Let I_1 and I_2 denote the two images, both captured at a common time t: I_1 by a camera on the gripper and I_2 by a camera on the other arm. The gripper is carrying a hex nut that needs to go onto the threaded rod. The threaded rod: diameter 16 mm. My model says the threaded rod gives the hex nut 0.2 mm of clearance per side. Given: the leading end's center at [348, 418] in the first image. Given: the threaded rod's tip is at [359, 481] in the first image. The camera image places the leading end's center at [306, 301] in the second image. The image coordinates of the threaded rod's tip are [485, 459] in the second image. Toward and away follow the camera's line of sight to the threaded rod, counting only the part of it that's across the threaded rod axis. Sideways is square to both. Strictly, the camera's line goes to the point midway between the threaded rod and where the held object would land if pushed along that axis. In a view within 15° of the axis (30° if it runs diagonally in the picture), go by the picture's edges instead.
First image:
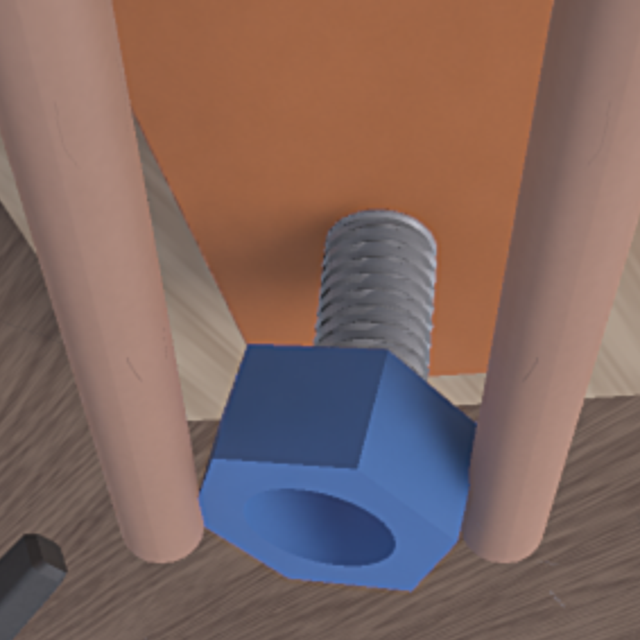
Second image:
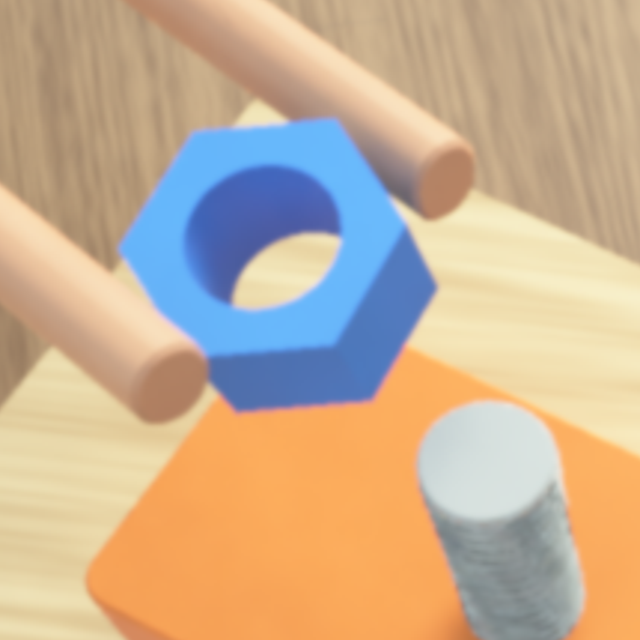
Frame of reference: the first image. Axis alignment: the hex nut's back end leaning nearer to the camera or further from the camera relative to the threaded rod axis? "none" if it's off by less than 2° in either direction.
none
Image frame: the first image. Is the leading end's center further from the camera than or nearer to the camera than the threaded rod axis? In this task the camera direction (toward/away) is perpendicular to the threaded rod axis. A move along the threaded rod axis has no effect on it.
Nearer
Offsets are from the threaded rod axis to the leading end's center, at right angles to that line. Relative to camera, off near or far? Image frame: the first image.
Near
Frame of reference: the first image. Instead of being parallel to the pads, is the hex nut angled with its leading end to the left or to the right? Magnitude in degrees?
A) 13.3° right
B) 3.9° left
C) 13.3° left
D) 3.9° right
A
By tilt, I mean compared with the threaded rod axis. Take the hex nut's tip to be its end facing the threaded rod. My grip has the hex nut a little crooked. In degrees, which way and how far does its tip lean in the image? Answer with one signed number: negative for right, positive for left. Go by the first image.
-8.1°
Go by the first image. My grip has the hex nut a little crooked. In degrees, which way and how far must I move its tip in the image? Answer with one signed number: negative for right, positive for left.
8.1°
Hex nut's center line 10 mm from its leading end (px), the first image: [327, 499]
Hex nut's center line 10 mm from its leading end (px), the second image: [274, 254]
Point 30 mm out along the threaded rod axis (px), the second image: [440, 297]
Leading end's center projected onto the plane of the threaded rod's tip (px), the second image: [320, 336]
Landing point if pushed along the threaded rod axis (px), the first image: [353, 365]
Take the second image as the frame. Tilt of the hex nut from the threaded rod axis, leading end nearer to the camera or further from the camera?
Further
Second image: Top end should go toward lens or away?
away
